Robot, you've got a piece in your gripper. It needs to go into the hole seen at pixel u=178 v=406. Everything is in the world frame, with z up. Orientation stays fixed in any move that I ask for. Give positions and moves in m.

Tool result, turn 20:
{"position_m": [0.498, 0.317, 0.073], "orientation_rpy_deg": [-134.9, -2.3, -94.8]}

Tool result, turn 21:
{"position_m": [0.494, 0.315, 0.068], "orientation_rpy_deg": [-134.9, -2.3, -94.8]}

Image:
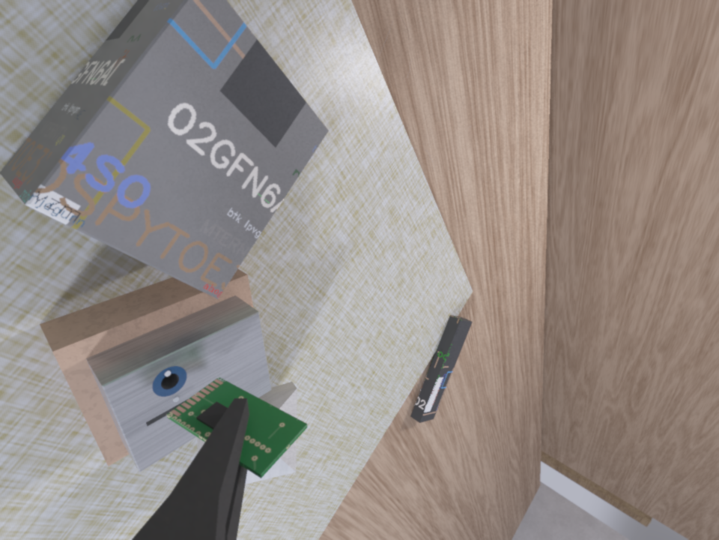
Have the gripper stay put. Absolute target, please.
[0.494, 0.315, 0.068]

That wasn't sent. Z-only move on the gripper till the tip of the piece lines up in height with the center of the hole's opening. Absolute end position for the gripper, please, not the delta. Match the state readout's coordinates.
[0.494, 0.315, 0.060]

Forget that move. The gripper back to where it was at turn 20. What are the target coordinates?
[0.498, 0.317, 0.073]
